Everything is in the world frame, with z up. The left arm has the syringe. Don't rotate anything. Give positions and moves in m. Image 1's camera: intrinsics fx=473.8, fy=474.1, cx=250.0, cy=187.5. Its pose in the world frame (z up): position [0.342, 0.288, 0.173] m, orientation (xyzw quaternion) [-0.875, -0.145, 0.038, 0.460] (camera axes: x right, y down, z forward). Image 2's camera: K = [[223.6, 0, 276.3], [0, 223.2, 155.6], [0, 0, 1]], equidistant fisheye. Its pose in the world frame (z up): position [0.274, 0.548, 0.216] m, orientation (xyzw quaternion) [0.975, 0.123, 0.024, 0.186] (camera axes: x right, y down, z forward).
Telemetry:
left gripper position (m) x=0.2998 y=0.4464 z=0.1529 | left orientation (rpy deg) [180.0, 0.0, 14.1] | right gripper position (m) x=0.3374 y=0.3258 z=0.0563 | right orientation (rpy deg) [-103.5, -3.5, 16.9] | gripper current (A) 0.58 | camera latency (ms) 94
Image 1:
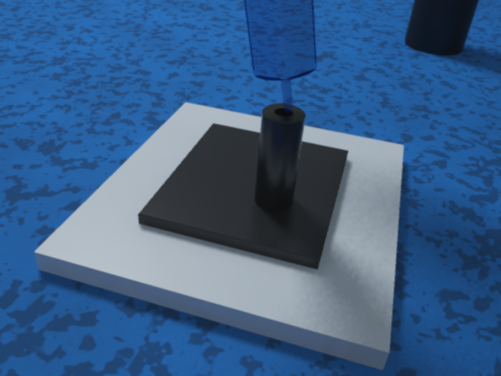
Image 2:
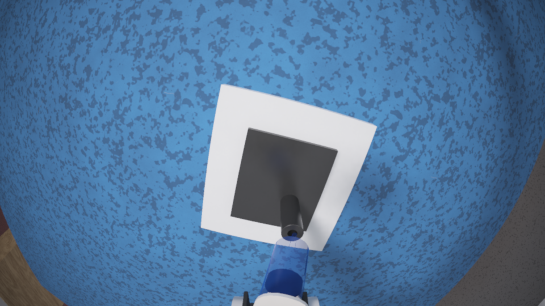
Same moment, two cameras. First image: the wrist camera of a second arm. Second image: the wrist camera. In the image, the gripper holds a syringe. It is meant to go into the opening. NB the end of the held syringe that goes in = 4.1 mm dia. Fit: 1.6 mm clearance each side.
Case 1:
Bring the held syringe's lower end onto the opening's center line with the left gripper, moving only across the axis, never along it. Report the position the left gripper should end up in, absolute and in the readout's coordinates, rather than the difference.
x=0.2982 y=0.4460 z=0.1529
